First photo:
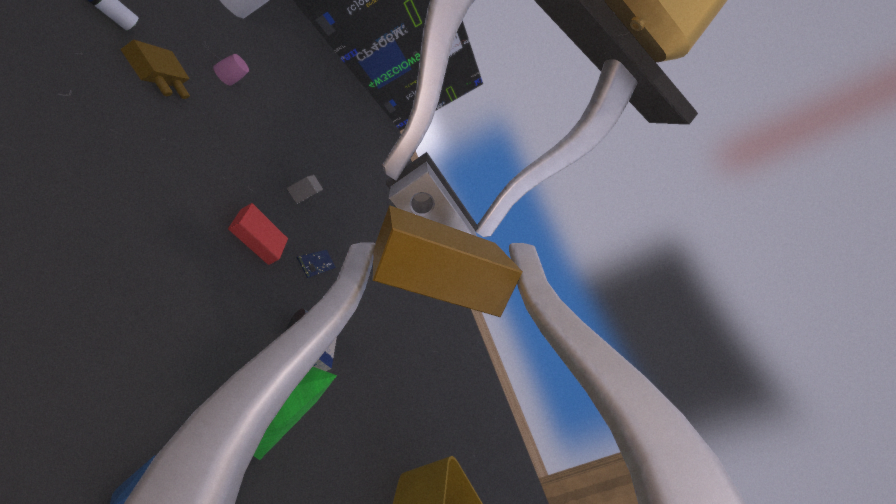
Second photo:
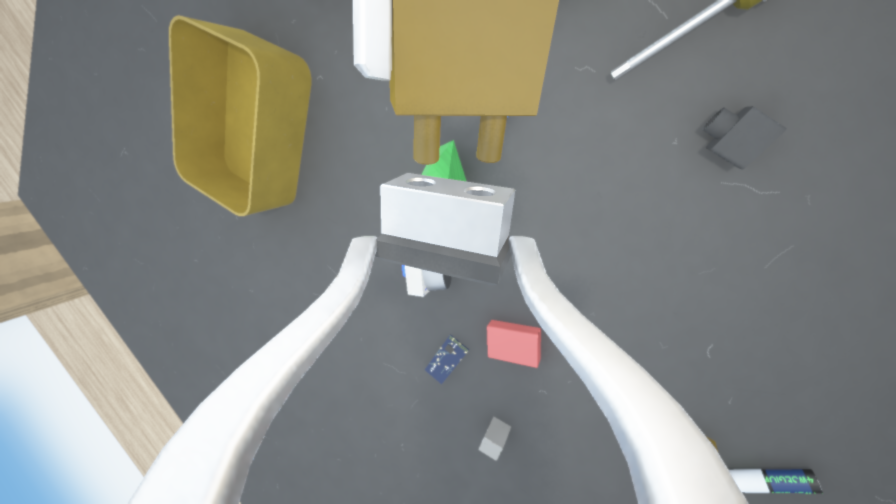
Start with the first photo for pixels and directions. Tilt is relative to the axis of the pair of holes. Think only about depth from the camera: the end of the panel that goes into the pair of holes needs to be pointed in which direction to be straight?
Toward the camera

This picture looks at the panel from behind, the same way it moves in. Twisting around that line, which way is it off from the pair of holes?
Counterclockwise.

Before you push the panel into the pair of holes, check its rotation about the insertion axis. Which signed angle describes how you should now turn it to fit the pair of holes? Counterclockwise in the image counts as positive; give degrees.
-33°

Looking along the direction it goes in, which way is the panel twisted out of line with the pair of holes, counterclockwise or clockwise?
It's twisted 33° counterclockwise out of line.

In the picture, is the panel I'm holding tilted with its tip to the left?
Yes

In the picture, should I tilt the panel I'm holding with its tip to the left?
No

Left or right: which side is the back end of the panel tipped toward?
Right

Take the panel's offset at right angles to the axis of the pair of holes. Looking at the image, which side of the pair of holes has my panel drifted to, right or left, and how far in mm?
Left, 2.7 mm

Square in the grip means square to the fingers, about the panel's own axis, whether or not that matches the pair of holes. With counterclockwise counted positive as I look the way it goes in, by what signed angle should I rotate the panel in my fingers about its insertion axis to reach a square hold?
22°
